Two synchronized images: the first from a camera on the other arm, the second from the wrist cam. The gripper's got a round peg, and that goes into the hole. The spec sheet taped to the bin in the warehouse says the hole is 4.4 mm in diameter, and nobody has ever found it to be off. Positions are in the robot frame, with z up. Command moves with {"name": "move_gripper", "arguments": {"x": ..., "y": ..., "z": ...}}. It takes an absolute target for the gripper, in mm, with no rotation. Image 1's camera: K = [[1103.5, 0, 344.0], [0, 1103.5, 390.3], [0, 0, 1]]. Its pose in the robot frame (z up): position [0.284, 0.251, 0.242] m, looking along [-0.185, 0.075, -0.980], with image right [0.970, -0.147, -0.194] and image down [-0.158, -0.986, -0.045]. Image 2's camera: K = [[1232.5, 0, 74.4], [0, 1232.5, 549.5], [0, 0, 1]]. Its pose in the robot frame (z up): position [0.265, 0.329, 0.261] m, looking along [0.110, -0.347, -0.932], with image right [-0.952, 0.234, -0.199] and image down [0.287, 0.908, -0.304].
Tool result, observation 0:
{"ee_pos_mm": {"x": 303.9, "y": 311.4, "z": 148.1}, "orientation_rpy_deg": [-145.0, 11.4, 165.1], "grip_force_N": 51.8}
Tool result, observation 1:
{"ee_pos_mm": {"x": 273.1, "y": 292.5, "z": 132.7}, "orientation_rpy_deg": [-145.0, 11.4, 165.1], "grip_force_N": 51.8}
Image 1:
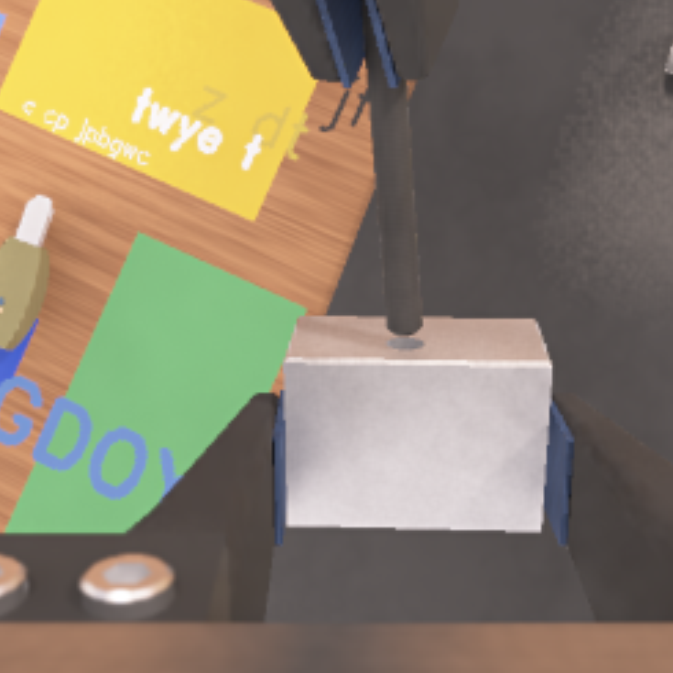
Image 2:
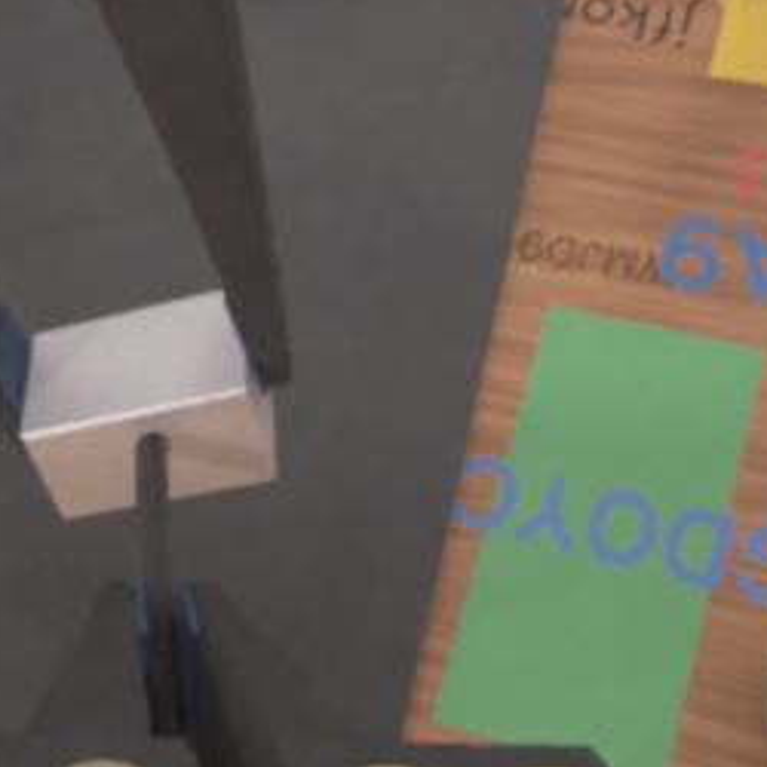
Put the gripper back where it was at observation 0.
{"name": "move_gripper", "arguments": {"x": 303.9, "y": 311.4, "z": 148.1}}
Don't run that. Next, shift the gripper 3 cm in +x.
{"name": "move_gripper", "arguments": {"x": 303.1, "y": 292.5, "z": 132.7}}
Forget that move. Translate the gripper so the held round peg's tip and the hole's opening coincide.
{"name": "move_gripper", "arguments": {"x": 272.6, "y": 291.4, "z": 130.5}}
